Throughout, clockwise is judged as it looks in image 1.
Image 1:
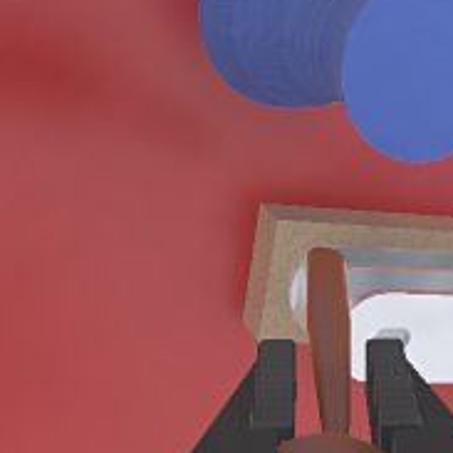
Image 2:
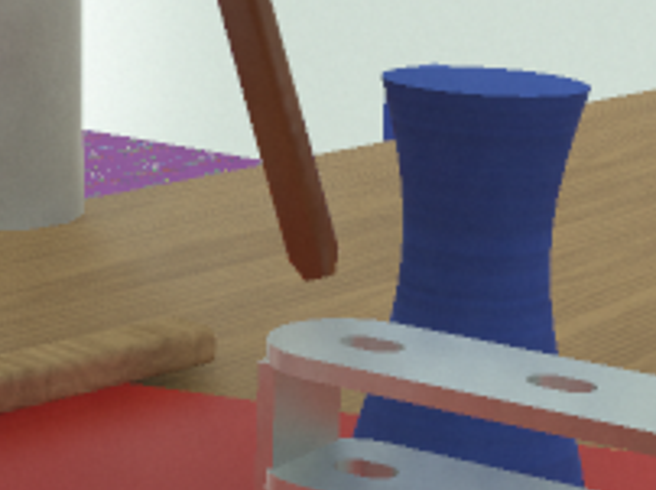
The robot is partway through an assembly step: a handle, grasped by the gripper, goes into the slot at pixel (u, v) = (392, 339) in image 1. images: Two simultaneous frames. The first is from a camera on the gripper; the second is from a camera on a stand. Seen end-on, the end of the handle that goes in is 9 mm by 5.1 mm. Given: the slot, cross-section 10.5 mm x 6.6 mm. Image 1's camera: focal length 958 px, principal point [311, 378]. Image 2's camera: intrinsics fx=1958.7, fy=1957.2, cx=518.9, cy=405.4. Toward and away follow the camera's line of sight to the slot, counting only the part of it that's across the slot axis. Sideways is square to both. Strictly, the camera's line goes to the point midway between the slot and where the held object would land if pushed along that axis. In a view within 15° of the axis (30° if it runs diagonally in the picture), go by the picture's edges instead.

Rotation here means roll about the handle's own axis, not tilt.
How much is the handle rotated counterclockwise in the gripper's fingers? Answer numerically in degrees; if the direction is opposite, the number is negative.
-10
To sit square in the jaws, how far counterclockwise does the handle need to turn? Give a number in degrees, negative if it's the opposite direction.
10
